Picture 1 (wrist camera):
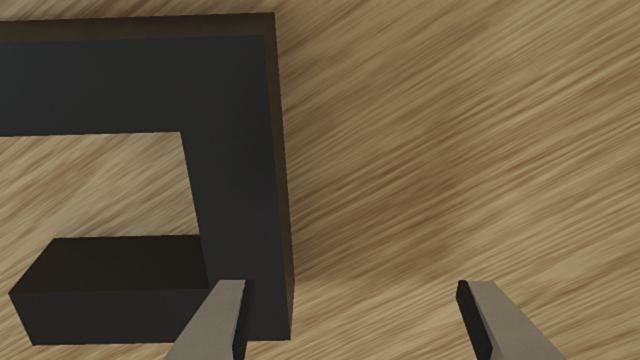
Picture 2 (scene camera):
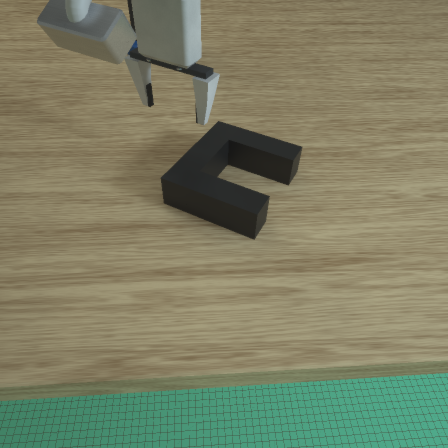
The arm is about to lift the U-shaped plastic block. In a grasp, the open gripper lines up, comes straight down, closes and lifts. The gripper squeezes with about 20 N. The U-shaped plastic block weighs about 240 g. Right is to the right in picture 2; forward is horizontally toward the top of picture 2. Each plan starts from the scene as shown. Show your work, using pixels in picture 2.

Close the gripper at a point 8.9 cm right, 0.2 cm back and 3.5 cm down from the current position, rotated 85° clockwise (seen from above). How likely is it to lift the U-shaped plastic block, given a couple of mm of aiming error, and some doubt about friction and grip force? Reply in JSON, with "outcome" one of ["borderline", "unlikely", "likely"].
Open fingertips: [246, 159] and [264, 132]
Their height above the table: 2.9 cm
Way in: clear.
The fingers overlap it by 0.6 cm from their tips.
Width at the pads: 2.8 cm
Once gripped, the pads press on it head-on.
Weight: about 240 g
Center of mass: [227, 171], 4.8 cm horizontally from the middle of where it's gripped
The pads can hold that.
Answer: {"outcome": "likely"}

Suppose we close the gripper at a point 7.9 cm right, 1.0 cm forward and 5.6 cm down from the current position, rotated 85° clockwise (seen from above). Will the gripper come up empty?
Open fingertips: [235, 167] and [254, 140]
Their height above the table: 0.9 cm
Way in: clear.
The fingers overlap it by 2.6 cm from their tips.
Width at the pads: 2.8 cm
Once gripped, the pads press on it head-on.
Weight: about 240 g
Center of mass: [227, 171], 4.7 cm horizontally from the middle of where it's gripped
The pads can hold that.
Answer: No
